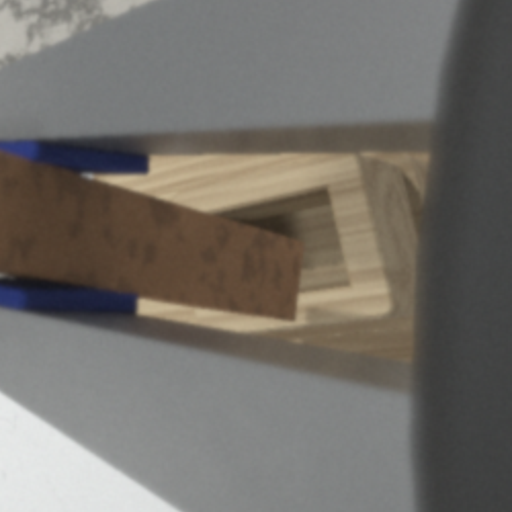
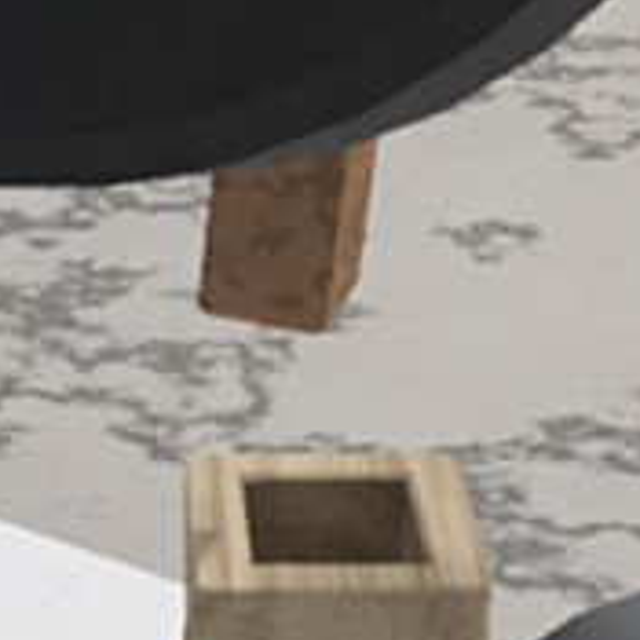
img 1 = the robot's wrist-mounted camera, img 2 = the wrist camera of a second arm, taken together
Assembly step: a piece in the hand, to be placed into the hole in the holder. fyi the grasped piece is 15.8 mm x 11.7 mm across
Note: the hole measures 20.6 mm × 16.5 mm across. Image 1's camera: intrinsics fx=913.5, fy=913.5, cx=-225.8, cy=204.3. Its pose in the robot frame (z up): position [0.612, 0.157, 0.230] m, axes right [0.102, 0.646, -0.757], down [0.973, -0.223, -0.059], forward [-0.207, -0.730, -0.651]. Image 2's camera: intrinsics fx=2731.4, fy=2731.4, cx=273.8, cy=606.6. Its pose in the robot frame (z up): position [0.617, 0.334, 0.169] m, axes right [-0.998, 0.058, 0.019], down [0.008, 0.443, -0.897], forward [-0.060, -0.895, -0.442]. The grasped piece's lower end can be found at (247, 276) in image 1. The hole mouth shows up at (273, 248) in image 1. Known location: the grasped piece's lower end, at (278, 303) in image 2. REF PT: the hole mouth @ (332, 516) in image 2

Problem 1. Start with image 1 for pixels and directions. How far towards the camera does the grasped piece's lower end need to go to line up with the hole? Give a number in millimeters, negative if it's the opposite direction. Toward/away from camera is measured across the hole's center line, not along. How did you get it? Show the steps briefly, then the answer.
Image 1: leading end at (247, 276), hole at (273, 248)
Image 2: leading end at (278, 303), hole at (332, 516)
Let g be the gap along the axis, d the offset away from image 1's camera, and s the offset downward in image 1
s ≈ 4.8 mm
In image 1 it looks 3.2 mm out along the axis: 0.35 g + 0.93 d - 0.04 s = 3.2
In image 2 it looks 19.3 mm out along the axis: 0.91 g + 0.41 d + 0.06 s = 19.3
Solving: g = 23.2 mm, d = -5.1 mm
Answer: -5.1
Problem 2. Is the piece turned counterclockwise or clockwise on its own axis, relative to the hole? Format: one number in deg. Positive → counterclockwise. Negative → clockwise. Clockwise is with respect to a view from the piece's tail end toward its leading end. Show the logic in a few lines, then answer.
Across its leading end, its midline runs from (243, 308) to (251, 244)
Matched to the hole, that would run from (253, 308) to (242, 245)
So it's rolled about 16° clockwise
Answer: -16
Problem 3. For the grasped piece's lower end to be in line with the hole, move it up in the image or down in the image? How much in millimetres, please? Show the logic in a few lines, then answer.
Leading end at (247, 276), hole at (273, 248)
Gap along the axis ≈ 23.2 mm
Pushed straight in, it lands at (305, 277)
Its miss has a component of 28.2 px down in the image
Scale that way ≈ 5.82 px/mm
Offset = 28.2 / 5.82 = 4.8 mm
Answer: up, 4.8 mm
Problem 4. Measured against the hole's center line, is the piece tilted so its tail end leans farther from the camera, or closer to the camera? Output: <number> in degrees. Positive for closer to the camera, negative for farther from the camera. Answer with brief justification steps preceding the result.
If it were straight, the piece would be seen about 22° from end-on
It's seen about 25° from end-on
Its tail end leans 25 - 22 = 3° farther from the camera, so its leading end points closer to the camera
Answer: -3
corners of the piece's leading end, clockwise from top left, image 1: (206, 241), (299, 248), (291, 315), (199, 302)
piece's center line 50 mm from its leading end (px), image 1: (55, 232)
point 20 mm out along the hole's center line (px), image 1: (222, 244)
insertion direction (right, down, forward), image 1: [0.76, 0.06, 0.65]
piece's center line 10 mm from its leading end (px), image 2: (291, 197)
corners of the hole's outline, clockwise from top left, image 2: (241, 474), (406, 473), (428, 561), (251, 562)
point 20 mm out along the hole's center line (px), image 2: (338, 321)
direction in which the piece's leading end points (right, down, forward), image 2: [-0.12, 0.90, 0.41]
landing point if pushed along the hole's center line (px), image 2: (273, 534)
